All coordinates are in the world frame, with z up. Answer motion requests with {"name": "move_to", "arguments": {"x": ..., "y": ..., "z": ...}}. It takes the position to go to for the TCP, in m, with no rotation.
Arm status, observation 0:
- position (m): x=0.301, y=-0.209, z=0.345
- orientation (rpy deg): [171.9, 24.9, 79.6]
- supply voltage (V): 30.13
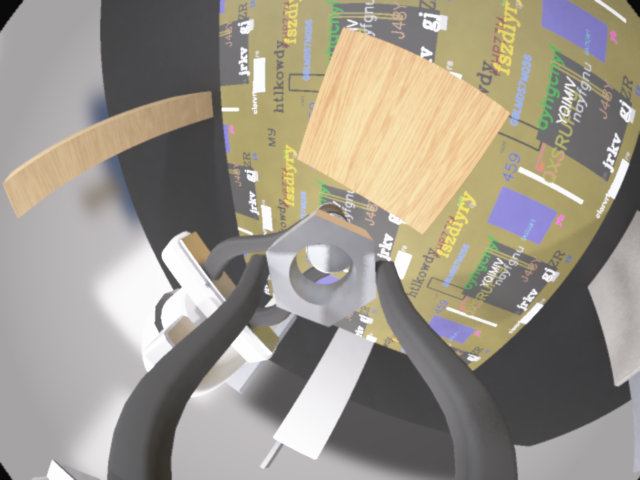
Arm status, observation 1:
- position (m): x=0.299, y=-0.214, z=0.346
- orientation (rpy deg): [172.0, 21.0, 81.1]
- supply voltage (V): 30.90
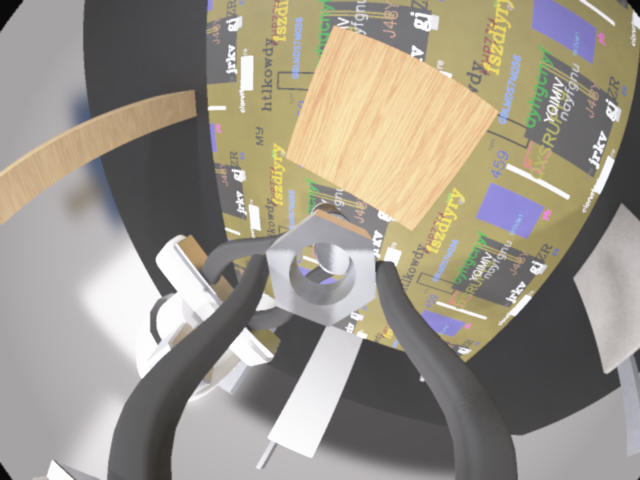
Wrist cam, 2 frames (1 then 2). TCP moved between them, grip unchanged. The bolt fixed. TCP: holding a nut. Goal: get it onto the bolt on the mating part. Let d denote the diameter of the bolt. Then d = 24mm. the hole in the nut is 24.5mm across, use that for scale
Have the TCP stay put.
{"name": "move_to", "arguments": {"x": 0.299, "y": -0.214, "z": 0.346}}
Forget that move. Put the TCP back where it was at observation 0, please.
{"name": "move_to", "arguments": {"x": 0.301, "y": -0.209, "z": 0.345}}
